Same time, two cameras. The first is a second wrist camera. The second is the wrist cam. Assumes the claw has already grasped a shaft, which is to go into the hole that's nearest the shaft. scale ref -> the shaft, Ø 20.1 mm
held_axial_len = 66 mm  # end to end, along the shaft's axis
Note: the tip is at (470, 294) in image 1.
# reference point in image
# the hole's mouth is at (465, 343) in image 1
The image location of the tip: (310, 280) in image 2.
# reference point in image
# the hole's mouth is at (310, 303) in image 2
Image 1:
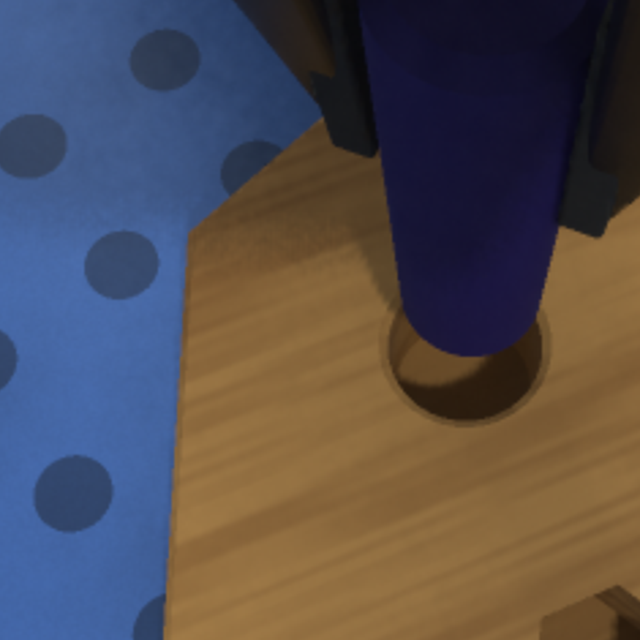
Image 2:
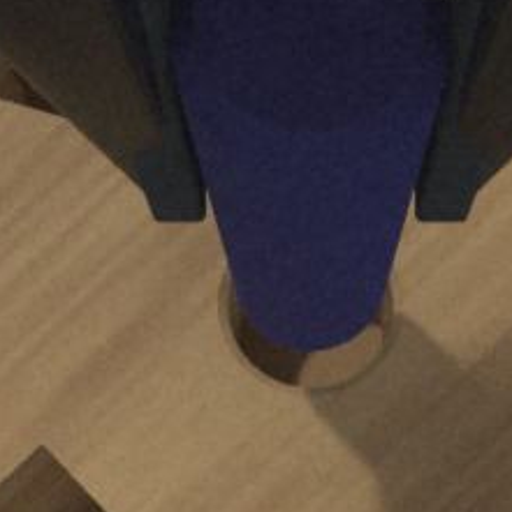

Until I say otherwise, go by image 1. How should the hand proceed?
It's lined up and straight, so guide it straight in.
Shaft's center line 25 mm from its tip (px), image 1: (474, 215)
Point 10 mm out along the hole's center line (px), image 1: (466, 321)
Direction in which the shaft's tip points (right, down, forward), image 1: [-0.03, 0.21, 0.98]
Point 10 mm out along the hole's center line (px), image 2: (310, 286)
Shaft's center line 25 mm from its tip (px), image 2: (310, 218)
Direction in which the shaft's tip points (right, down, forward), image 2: [0.00, 0.05, 1.00]
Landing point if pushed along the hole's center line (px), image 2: (310, 311)
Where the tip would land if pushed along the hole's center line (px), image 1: (468, 336)
